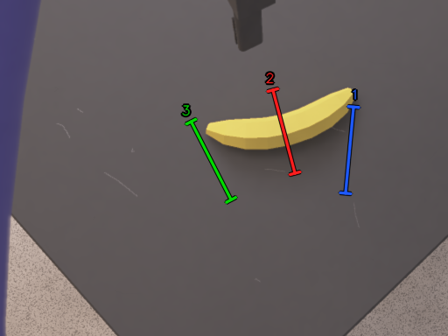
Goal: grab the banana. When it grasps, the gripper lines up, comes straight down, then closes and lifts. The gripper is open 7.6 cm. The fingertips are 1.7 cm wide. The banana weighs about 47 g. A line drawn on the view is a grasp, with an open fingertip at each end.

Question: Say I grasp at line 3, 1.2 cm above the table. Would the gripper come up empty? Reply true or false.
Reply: true
